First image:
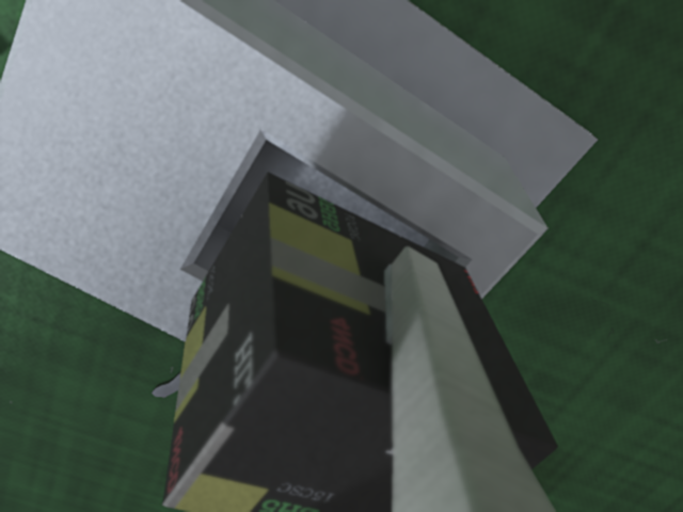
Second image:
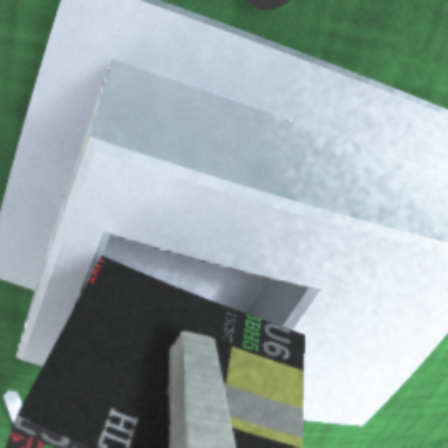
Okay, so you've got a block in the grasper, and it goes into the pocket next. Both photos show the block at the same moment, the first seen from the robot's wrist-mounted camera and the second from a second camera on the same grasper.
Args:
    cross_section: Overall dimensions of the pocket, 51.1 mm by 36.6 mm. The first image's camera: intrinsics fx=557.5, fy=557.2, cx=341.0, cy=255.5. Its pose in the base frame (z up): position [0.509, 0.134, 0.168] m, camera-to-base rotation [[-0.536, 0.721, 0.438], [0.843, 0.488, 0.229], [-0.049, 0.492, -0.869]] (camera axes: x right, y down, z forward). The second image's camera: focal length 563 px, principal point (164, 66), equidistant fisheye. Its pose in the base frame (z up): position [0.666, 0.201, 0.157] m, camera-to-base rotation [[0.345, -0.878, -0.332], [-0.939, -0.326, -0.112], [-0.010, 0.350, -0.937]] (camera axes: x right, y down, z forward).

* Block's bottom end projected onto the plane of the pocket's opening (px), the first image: (332, 264)
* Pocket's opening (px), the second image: (186, 320)
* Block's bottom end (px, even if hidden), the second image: (177, 344)
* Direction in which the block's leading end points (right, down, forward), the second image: [0.20, -0.28, 0.94]
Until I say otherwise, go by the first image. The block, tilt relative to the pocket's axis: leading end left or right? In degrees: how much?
Left, 11°
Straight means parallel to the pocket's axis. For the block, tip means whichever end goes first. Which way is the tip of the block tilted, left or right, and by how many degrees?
Left, 11 degrees
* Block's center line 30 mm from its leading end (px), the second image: (150, 441)
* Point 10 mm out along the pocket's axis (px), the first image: (319, 287)
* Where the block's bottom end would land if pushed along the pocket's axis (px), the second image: (177, 322)
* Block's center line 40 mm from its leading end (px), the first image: (358, 433)
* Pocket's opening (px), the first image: (323, 264)
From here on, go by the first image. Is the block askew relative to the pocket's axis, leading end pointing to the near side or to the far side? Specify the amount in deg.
Near side, 5°
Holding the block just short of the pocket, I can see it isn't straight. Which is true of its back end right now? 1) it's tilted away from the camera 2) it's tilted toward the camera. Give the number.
1
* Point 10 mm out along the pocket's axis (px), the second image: (187, 350)
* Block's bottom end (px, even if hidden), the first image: (330, 282)
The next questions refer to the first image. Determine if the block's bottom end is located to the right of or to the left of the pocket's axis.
Right
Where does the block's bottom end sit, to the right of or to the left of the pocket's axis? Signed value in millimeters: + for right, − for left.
2.2
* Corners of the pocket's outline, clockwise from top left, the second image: (109, 240), (310, 293), (247, 380), (69, 338)
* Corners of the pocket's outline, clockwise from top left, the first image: (264, 142), (460, 261), (370, 363), (191, 267)
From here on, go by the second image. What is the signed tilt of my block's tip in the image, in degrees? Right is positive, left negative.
11°
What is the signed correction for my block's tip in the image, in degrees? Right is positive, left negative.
-11°
